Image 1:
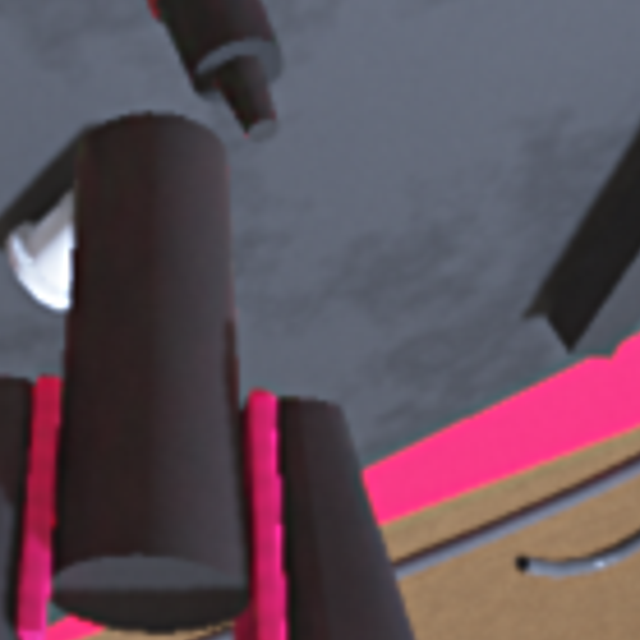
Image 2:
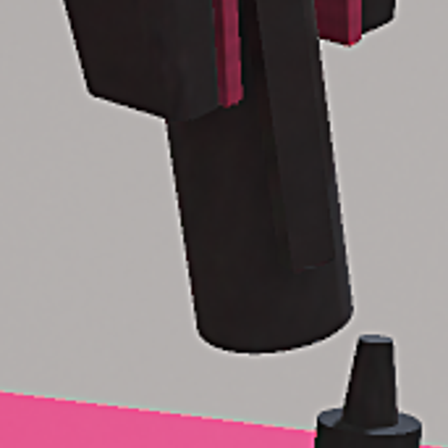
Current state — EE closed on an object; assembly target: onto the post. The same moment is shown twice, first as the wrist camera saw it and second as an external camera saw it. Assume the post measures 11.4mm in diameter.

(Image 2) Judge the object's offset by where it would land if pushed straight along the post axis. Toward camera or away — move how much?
8.6 mm away from the camera.

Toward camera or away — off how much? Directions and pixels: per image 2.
8.6 mm toward the camera.

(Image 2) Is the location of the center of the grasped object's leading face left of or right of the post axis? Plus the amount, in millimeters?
9.7 mm left

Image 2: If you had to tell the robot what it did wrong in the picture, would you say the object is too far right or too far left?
I'd say it's too far left.

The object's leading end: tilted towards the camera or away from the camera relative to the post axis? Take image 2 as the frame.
away

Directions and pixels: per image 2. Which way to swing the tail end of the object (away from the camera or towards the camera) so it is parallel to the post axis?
away

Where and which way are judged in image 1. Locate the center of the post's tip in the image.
(263, 131)

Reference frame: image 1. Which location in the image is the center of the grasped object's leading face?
(152, 159)

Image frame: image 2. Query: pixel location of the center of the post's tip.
(375, 338)

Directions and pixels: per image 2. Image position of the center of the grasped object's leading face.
(275, 321)

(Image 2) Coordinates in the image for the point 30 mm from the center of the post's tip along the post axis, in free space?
(399, 30)

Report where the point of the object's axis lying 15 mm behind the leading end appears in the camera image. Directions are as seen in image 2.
(254, 171)

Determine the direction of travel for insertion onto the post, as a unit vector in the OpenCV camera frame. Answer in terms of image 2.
[-0.08, 0.98, 0.20]

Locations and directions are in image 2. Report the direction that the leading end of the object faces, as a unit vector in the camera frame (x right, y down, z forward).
[0.11, 0.91, 0.39]

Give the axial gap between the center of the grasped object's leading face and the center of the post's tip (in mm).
3.0

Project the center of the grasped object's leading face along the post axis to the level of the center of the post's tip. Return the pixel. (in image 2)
(273, 352)

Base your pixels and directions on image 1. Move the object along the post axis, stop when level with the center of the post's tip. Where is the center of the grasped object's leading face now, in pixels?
(144, 136)
